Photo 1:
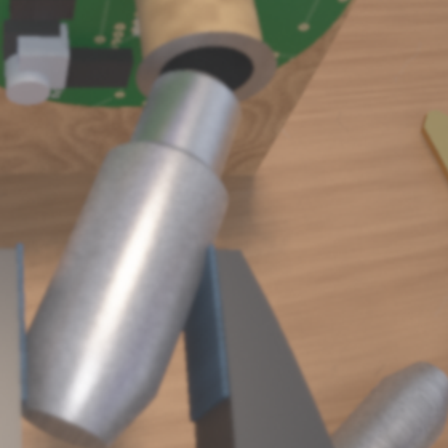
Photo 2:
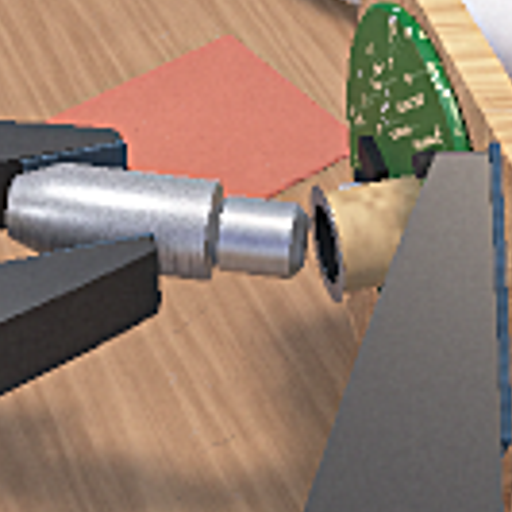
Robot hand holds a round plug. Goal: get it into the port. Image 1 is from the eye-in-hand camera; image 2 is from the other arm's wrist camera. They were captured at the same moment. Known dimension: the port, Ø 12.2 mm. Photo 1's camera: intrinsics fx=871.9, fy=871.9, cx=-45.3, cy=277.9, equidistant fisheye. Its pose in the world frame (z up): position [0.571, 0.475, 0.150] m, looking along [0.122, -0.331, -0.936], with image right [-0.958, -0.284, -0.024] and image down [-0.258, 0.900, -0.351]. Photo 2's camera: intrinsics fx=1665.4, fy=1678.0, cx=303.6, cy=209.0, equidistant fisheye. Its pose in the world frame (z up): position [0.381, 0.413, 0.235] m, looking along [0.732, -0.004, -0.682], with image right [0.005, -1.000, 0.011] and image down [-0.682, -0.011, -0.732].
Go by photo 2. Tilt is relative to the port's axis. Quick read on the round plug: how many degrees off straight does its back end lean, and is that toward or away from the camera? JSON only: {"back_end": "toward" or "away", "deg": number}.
{"back_end": "away", "deg": 17.7}
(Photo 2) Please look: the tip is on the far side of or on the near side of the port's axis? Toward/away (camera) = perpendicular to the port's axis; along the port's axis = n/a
Far side
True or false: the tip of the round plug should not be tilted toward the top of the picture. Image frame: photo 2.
False
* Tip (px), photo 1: (200, 92)
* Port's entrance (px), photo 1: (206, 73)
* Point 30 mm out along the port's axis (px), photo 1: (238, 301)
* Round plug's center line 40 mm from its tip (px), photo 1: (82, 385)
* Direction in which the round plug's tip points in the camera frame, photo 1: [0.42, -0.85, 0.32]
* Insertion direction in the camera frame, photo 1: [0.00, -0.94, 0.35]
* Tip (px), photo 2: (305, 242)
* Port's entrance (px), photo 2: (326, 244)
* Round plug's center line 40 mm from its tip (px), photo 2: (47, 211)
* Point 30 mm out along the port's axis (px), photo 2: (130, 282)
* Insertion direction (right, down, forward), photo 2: [0.96, -0.18, 0.21]
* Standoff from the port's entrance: 2.9 mm
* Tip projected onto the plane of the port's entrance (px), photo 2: (324, 238)
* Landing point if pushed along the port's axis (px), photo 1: (197, 72)
